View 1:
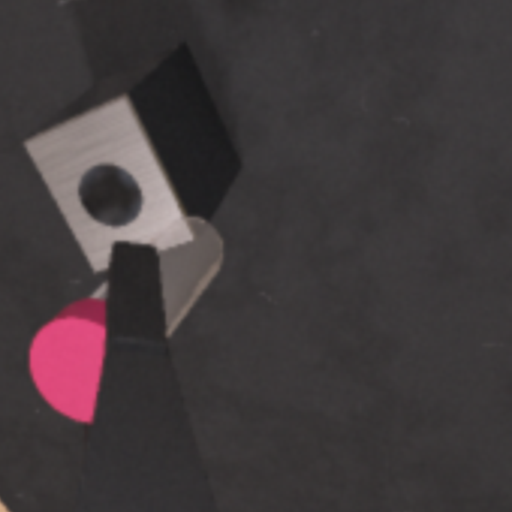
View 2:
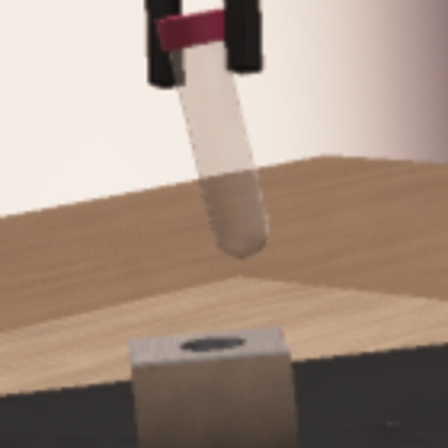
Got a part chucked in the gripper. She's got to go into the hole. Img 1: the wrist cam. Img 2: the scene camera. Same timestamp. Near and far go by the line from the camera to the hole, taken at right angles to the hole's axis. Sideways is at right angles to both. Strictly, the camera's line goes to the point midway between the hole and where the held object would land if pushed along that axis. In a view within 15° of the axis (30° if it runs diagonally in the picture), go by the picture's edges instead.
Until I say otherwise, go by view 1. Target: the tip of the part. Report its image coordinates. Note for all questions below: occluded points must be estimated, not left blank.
(197, 240)
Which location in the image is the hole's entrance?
(110, 196)
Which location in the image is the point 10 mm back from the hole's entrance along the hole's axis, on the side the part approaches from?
(96, 211)
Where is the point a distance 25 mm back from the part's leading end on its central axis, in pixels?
(165, 277)
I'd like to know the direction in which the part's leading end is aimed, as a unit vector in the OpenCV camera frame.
[0.36, -0.38, 0.85]
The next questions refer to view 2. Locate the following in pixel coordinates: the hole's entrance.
(212, 344)
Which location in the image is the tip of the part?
(246, 256)
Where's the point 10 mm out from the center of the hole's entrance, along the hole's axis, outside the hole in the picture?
(208, 308)
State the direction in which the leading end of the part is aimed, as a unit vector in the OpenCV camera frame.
[0.18, 0.94, 0.28]
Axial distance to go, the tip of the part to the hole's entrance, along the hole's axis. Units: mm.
19 mm
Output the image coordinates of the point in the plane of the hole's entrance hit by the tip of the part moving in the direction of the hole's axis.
(252, 322)
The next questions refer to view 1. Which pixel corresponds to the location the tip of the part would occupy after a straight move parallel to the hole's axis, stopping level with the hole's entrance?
(217, 207)
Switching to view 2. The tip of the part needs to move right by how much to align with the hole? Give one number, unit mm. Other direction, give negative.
-12
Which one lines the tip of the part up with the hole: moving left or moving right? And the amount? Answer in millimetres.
12 mm left
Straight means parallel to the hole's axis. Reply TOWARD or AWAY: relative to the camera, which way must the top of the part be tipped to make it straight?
TOWARD
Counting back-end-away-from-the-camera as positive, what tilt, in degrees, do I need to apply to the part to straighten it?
-2 degrees
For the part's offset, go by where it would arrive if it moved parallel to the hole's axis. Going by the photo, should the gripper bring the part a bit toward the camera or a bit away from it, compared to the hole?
A bit toward the camera, 27 mm.
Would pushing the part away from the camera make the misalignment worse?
Yes
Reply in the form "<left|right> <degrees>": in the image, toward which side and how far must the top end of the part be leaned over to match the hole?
right 8
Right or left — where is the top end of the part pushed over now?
It is pushed over to the left.
